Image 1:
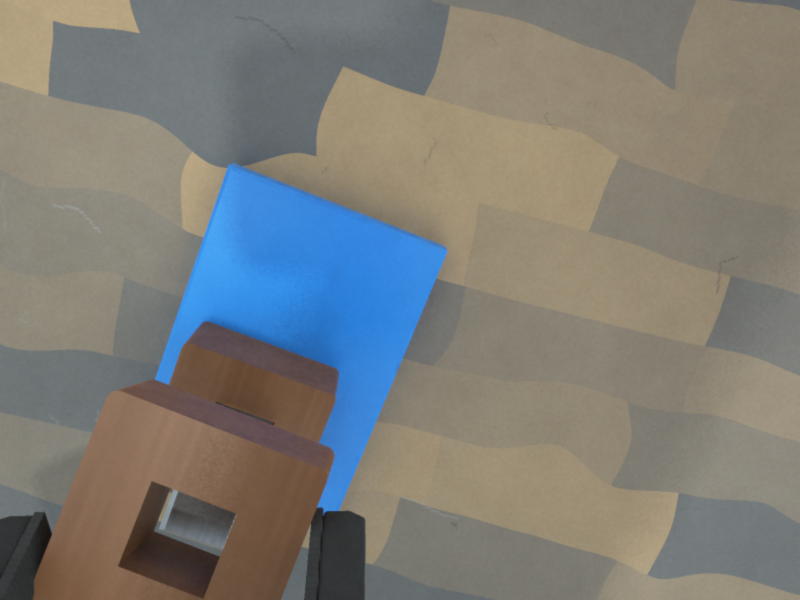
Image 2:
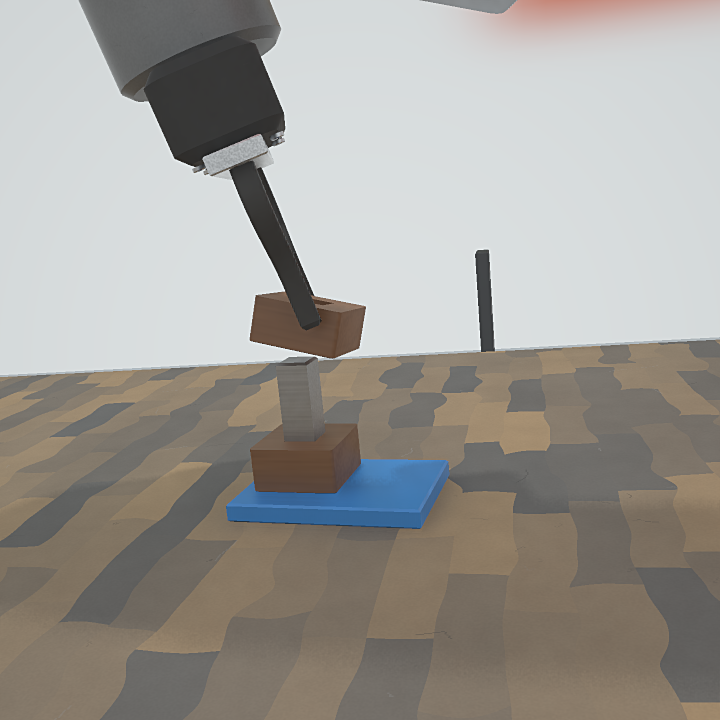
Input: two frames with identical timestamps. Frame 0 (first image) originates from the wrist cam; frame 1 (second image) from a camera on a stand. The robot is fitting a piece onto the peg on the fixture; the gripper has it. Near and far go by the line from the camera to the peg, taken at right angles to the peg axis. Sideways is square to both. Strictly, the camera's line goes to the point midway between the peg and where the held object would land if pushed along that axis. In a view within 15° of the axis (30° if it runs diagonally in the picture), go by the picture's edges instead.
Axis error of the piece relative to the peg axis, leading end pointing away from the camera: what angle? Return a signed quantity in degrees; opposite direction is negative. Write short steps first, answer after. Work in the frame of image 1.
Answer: If it were straight, the piece would be seen about 31° from end-on
It's seen about 19° from end-on
Its tail end leans 31 - 19 = 12° toward the camera, so its leading end points away from the camera
So: 12
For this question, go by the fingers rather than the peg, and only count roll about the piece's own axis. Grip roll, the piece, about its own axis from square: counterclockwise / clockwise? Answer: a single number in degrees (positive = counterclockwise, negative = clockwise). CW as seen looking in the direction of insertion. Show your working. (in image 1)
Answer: Across its leading end, its midline runs from [109, 471] to [300, 545]
Square in the fingers, that would run from [102, 509] to [307, 507]
So it's rolled about 22° clockwise
So: -22
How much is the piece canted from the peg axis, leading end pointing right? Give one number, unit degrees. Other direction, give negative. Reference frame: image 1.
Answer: 6
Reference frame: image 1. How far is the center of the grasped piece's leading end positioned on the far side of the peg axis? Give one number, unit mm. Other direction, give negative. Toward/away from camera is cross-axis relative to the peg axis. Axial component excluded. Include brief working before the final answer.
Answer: Image 1: leading end at [205, 508], peg at [203, 513]
Image 2: leading end at [306, 344], peg at [296, 359]
Let g be the gap along the axis, d the offset away from image 1's camera, and s the offset to the right in image 1
s ≈ 0.0 mm
In image 1 it looks -0.8 mm out along the axis: 0.53 g + 0.85 d = -0.8
In image 2 it looks 5.0 mm out along the axis: 0.98 g + 0.08 d - 0.18 s = 5.0
Solving: g = 5.5 mm, d = -4.3 mm
So: -4.3
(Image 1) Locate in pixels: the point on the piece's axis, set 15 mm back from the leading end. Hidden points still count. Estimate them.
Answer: [180, 537]
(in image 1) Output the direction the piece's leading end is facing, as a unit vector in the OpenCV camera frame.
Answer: [-0.02, 0.01, 1.00]
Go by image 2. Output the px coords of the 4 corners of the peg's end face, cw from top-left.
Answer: [278, 363], [289, 356], [314, 356], [304, 362]
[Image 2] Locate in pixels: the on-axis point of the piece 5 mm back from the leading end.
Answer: [308, 331]
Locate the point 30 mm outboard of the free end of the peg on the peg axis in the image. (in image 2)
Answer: [287, 278]
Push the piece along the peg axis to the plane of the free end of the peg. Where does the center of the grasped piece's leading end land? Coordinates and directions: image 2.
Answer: [307, 359]
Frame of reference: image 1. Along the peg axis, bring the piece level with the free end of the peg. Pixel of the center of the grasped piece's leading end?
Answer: [212, 491]
